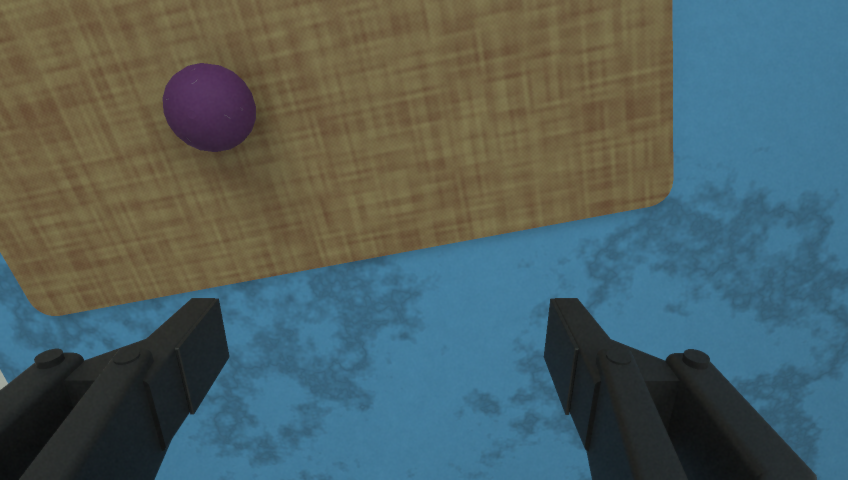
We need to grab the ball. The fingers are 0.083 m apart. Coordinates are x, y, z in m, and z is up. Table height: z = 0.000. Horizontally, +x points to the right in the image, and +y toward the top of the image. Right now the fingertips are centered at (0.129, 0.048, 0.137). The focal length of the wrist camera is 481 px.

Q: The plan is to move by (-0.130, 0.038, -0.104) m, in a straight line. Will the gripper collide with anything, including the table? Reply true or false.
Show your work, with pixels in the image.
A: Path of the gripper's tip: (385, 328) to (97, 117)
Height above the table: 0.137 m to 0.032 m
After 0.164 m, a finger hits the ball at (201, 113).
Answer: true
